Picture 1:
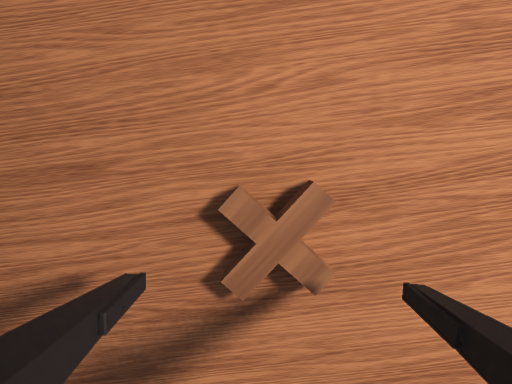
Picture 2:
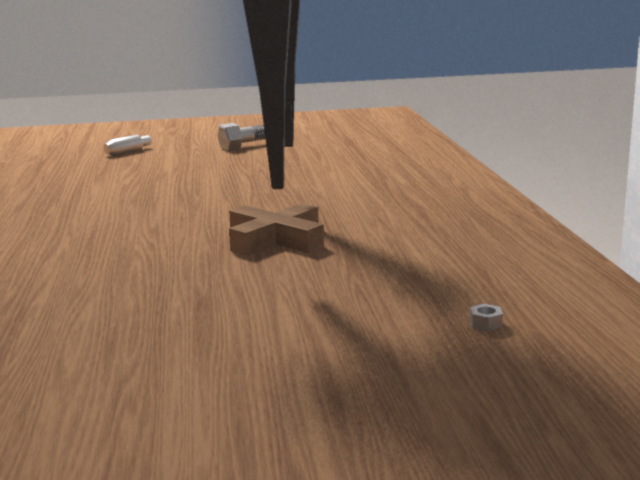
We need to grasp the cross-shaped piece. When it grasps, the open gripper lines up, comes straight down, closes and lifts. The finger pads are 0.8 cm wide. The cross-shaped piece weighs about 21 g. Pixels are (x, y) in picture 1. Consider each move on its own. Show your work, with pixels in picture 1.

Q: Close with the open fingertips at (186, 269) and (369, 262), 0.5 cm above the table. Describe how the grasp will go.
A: Way in: clear.
The fingers overlap it by 1.1 cm from their tips.
Width at the pads: 6.3 cm
Once gripped, the pads press on it about 15° from head-on.
Weight: about 21 g
Center of mass: (276, 238), 1.8 cm horizontally from the middle of where it's gripped
The pads can hold that.
Answer: It's held firmly, and lifts cleanly.

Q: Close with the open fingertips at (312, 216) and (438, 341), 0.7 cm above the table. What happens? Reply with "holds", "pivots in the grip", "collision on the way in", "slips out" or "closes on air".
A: Way in: a finger hits the cross-shaped piece at (307, 220).
Answer: collision on the way in
